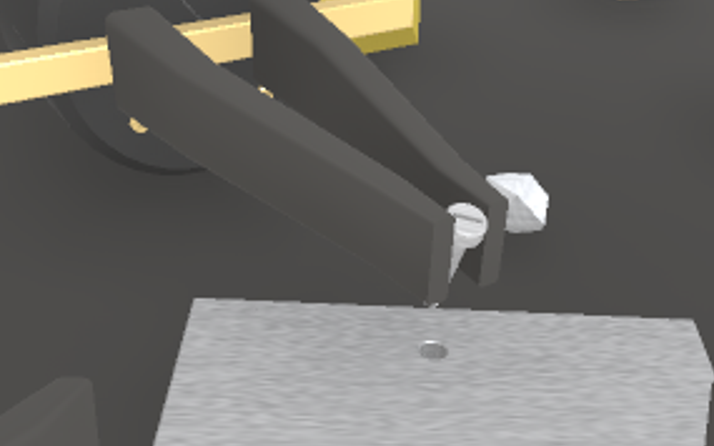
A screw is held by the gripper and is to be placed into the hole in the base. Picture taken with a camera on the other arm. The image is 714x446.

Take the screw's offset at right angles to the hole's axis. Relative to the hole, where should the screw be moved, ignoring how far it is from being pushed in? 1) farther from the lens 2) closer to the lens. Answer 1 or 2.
2

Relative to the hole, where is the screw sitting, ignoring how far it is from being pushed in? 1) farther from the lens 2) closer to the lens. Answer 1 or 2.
1

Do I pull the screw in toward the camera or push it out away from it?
Pull it in toward the camera, 1.7 mm.

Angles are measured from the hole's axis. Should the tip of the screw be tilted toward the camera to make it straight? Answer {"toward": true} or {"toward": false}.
{"toward": true}

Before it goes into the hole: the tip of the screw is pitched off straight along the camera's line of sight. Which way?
Away from the lens

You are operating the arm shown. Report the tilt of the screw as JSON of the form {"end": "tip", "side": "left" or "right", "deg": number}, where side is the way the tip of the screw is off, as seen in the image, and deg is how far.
{"end": "tip", "side": "left", "deg": 13}

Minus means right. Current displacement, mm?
1.5 mm

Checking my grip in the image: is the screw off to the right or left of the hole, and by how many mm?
Left, 1.5 mm
